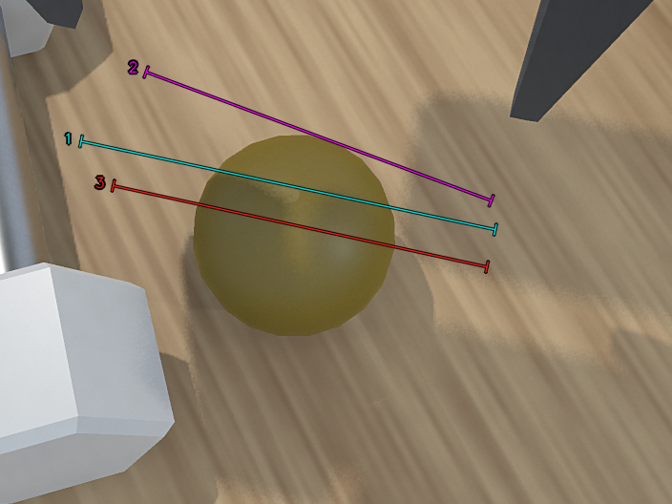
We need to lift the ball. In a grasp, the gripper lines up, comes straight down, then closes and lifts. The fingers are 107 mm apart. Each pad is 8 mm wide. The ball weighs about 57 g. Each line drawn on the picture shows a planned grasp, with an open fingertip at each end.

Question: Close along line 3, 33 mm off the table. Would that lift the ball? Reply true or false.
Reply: true
